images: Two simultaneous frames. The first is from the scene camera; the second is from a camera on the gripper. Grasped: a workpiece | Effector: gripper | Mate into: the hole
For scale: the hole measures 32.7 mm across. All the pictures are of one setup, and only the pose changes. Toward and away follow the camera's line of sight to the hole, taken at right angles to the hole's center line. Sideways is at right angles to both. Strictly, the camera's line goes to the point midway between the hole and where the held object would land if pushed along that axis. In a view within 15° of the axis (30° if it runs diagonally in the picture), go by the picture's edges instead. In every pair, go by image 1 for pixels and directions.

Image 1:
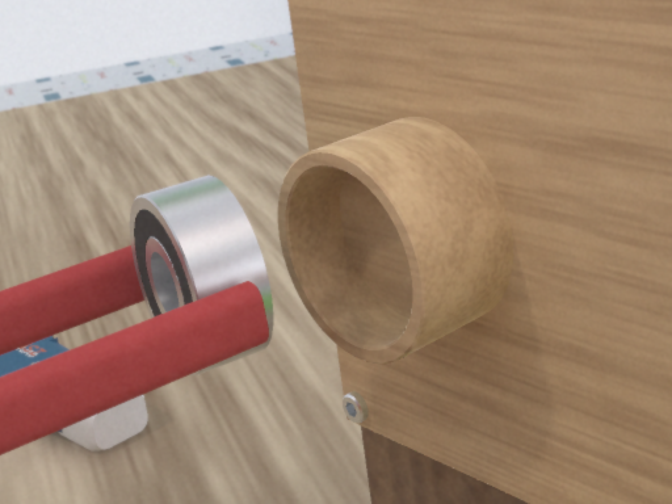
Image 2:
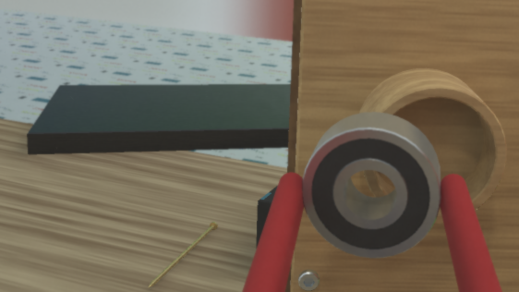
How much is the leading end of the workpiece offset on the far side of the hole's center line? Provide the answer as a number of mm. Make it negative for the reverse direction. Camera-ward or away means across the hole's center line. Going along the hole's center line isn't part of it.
15.9
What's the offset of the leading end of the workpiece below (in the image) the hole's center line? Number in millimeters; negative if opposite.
-7.0
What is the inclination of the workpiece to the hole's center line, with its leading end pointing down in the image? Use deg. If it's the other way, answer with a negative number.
4

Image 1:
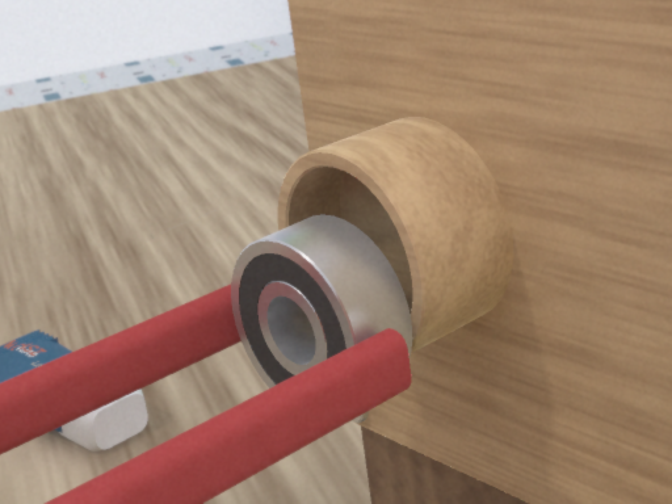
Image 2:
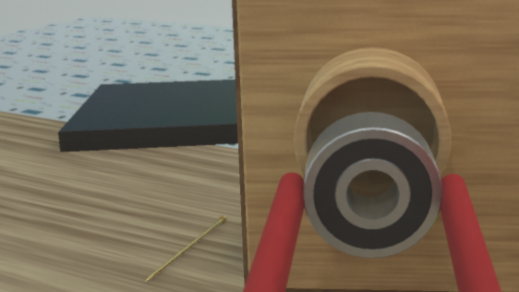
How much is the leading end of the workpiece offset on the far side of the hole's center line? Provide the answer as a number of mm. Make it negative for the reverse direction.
4.1
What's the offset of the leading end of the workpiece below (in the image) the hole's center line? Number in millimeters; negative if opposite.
6.8
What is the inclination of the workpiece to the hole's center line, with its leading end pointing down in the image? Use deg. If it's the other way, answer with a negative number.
-1

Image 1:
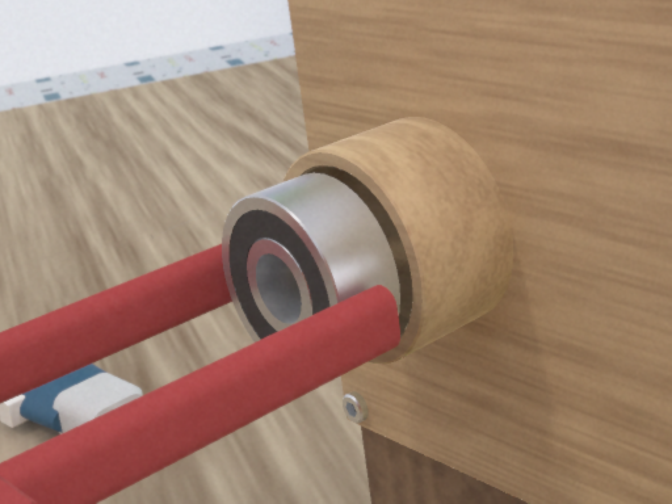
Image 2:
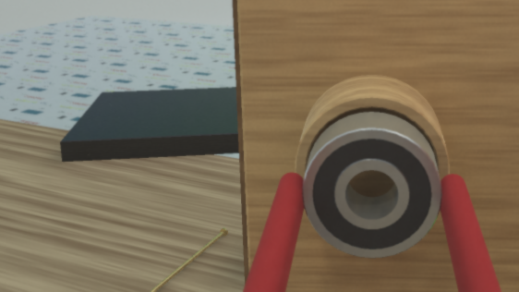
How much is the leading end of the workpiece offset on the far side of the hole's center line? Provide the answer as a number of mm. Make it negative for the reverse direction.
0.0
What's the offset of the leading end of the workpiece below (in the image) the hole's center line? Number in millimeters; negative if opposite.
0.0
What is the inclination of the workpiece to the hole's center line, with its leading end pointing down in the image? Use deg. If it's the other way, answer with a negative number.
0

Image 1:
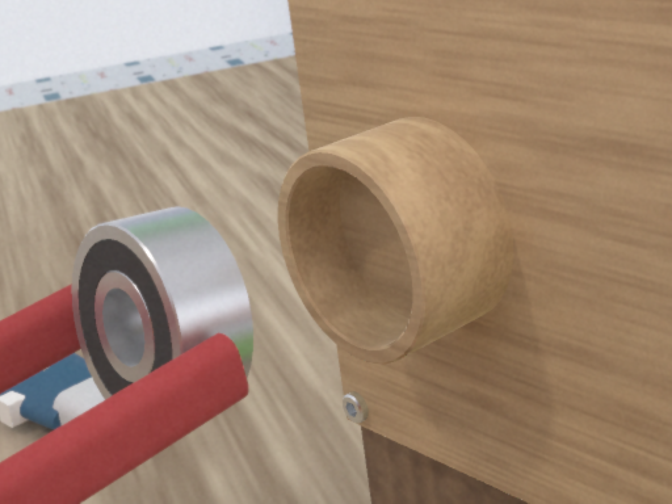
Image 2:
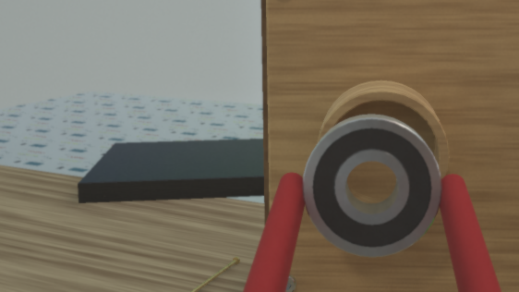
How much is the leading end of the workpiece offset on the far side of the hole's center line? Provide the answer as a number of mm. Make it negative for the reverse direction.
2.1
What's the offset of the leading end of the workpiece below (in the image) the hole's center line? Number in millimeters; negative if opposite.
-2.9
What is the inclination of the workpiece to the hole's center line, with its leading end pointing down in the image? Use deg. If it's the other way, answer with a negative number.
6
